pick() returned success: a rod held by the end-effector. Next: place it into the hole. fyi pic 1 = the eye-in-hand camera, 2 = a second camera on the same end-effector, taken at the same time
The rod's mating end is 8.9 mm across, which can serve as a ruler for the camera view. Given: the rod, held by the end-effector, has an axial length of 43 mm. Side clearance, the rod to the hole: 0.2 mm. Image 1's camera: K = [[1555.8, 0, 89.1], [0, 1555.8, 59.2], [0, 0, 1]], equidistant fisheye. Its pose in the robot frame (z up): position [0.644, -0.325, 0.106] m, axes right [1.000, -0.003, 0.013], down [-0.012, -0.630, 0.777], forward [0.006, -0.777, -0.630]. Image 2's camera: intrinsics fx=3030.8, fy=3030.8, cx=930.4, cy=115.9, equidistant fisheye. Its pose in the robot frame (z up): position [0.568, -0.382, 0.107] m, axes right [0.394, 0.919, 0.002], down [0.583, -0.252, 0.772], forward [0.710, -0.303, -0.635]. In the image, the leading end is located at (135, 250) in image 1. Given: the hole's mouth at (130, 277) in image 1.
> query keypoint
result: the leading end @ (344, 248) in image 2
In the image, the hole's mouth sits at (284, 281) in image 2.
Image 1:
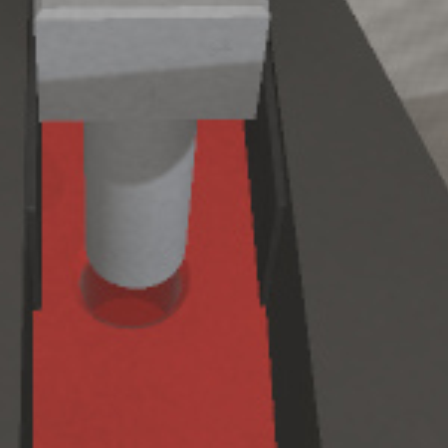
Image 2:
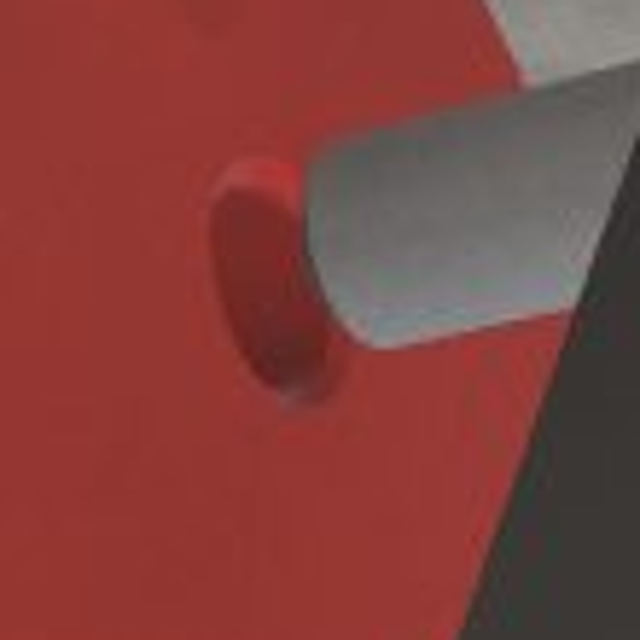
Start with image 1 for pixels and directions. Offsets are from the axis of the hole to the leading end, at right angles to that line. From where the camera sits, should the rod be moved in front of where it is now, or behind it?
in front
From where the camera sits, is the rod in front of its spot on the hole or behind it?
behind
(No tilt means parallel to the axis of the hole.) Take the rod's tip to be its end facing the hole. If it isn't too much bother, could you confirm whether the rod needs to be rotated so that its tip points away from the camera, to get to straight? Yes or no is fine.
No
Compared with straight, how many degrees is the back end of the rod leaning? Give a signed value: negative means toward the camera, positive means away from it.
-2°
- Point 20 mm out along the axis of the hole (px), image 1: (135, 147)
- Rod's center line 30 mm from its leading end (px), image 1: (143, 45)
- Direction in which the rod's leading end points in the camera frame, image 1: [0.00, 0.60, 0.80]
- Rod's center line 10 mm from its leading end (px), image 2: (554, 196)
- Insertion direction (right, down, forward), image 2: [-0.92, 0.25, 0.30]
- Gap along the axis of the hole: 3 mm
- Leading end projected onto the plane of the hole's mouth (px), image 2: (293, 262)
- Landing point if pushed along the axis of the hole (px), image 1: (134, 265)
